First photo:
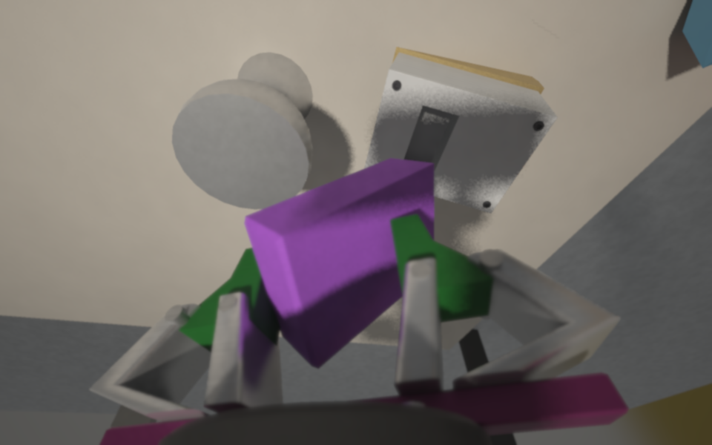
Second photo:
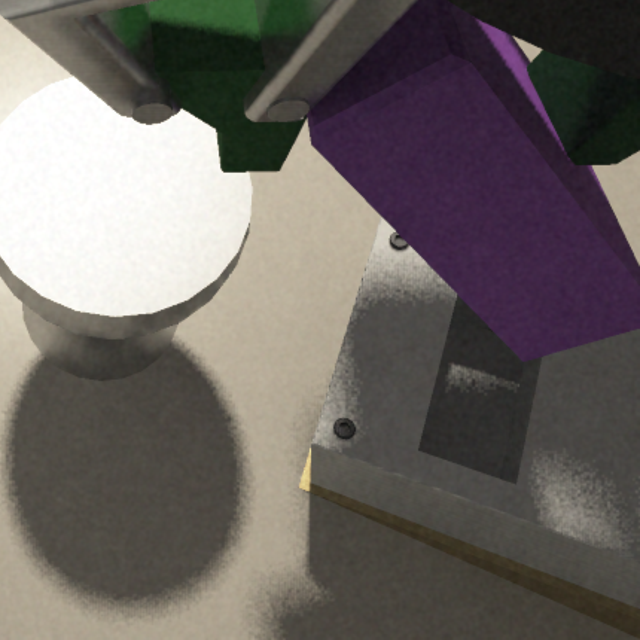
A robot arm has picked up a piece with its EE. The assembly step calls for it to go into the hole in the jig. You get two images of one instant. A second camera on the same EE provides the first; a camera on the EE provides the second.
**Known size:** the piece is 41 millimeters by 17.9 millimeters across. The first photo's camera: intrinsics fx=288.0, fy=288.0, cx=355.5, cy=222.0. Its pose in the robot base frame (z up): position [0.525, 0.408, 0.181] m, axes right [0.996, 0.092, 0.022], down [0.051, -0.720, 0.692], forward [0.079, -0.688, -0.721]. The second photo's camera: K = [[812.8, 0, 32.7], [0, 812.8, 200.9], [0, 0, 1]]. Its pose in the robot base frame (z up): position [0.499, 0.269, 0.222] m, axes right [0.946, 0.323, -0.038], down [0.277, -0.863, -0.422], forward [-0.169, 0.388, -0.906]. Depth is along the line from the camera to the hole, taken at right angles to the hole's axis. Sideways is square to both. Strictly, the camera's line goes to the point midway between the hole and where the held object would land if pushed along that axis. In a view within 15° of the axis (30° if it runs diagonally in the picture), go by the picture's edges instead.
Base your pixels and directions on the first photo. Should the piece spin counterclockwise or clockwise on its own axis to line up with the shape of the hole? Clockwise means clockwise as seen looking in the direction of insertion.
Clockwise
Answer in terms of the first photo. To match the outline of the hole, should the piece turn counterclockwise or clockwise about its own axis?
Clockwise
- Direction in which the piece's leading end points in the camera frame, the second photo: [0.71, 0.53, 0.46]
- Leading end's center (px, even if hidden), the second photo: (549, 233)
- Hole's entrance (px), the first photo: (425, 148)
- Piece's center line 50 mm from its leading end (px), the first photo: (304, 282)
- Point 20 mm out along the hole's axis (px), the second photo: (506, 340)
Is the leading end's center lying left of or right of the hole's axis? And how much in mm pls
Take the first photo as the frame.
Left, 1.1 mm
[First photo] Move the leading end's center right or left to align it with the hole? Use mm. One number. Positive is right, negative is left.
1.1
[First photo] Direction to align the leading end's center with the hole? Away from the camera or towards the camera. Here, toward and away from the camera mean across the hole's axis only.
Away
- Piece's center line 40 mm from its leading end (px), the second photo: (424, 78)
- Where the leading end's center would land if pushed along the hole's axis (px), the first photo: (424, 144)
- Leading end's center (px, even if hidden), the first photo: (415, 213)
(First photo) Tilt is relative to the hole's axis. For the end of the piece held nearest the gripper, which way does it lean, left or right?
left
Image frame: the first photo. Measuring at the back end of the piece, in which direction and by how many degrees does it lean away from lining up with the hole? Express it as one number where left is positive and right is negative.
+32°
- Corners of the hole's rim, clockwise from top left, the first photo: (422, 105), (459, 115), (428, 185), (397, 175)
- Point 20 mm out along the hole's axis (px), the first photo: (423, 167)
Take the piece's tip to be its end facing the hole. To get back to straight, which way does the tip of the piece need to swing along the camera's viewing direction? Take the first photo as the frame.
Toward the camera
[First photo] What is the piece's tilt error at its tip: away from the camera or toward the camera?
The tip is off by 7° away from the camera.
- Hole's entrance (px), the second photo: (487, 374)
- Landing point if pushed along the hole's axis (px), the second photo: (480, 362)
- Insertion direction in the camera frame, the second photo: [0.27, 0.50, 0.82]
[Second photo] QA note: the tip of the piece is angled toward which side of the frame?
Right
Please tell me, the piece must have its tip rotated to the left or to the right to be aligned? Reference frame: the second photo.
To the left.
